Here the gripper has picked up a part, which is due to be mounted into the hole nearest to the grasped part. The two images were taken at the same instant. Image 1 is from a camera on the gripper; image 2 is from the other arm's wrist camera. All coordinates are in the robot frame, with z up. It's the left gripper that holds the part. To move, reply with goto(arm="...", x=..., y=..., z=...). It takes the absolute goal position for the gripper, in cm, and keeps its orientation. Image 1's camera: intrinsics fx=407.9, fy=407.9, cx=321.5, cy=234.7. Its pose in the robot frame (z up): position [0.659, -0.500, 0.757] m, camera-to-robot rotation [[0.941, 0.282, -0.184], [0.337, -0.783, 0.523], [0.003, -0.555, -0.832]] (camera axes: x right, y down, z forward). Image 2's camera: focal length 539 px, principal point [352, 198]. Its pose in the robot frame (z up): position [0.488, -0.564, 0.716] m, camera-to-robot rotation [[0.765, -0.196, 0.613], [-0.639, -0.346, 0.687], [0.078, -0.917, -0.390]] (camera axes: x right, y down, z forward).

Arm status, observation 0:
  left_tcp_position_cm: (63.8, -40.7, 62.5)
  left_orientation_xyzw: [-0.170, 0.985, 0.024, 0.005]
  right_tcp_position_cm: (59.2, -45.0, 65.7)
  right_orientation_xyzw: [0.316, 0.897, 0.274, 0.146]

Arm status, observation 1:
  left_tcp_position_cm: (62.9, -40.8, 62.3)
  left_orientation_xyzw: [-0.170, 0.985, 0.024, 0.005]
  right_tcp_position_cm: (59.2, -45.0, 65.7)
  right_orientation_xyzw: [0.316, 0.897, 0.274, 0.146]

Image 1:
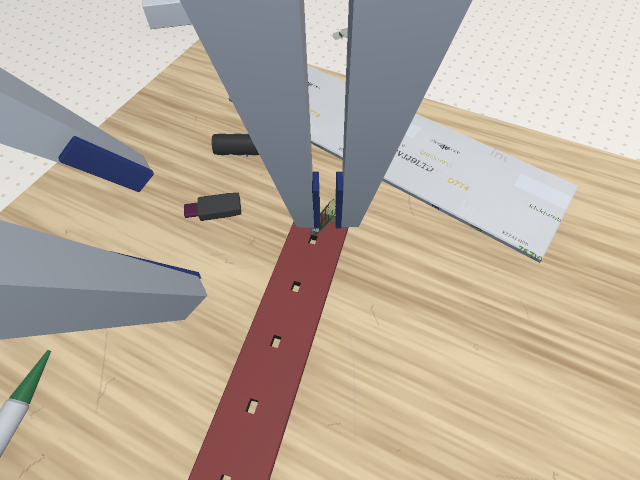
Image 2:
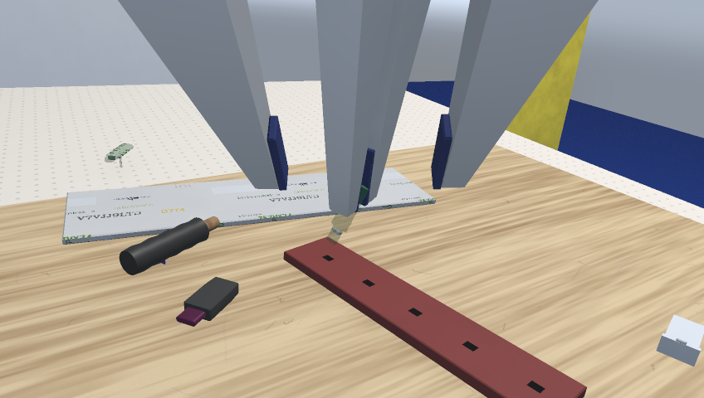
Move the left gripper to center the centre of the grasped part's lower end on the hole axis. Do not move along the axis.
goto(arm="left", x=62.9, y=-40.7, z=62.3)

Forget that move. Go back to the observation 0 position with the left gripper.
goto(arm="left", x=63.8, y=-40.7, z=62.5)
